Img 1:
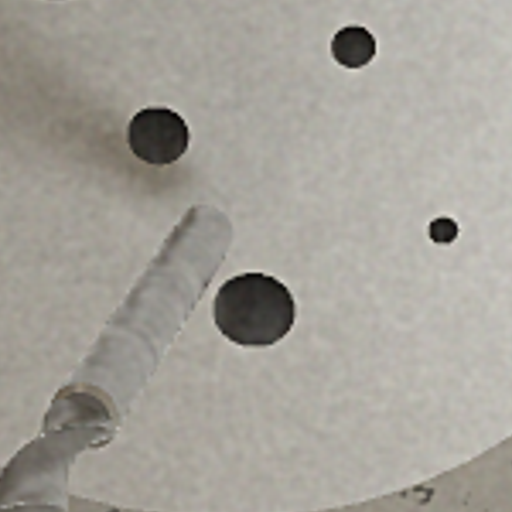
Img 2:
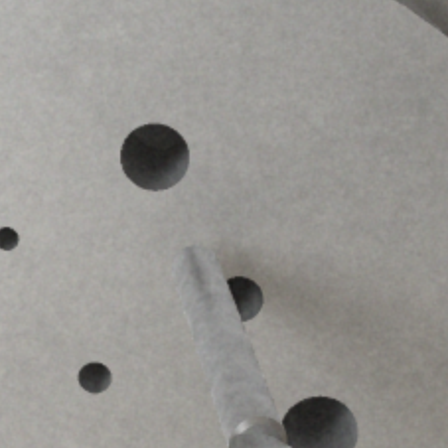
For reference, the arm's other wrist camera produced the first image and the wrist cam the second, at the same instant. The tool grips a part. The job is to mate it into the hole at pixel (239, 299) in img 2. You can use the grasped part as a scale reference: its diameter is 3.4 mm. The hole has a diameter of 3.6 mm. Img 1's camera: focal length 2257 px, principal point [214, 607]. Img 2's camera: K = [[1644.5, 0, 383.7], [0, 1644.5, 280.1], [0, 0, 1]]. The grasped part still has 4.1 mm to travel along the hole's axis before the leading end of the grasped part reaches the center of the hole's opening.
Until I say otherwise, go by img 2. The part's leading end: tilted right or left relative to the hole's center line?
Left
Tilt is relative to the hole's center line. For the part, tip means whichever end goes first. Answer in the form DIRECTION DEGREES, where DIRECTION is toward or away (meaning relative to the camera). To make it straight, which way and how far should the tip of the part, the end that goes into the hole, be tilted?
away 7
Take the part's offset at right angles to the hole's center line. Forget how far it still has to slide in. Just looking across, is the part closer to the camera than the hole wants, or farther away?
closer
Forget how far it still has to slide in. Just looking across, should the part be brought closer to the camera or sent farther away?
farther away
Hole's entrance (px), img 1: [158, 136]
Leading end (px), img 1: [206, 231]
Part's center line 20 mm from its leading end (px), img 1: [121, 360]
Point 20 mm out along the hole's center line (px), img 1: [121, 295]
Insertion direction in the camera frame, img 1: [0.07, -0.57, 0.82]
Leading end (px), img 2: [194, 265]
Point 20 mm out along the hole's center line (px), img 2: [244, 391]
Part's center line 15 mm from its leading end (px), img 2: [226, 353]
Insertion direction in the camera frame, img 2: [-0.10, -0.28, 0.96]
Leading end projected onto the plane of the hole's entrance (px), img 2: [195, 250]
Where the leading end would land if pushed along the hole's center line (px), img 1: [211, 200]
